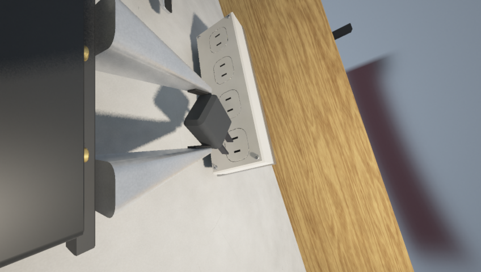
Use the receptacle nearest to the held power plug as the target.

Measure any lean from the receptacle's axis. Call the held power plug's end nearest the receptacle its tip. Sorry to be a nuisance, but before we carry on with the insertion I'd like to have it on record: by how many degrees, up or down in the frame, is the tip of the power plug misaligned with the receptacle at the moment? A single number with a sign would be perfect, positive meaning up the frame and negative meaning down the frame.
-27°

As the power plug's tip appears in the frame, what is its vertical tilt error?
Tip tilted down

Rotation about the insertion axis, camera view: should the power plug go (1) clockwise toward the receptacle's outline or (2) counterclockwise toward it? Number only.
2

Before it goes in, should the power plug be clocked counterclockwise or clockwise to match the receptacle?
counterclockwise

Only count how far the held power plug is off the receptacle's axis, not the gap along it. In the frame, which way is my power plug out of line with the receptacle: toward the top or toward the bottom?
bottom

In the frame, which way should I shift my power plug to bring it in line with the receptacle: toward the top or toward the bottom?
top
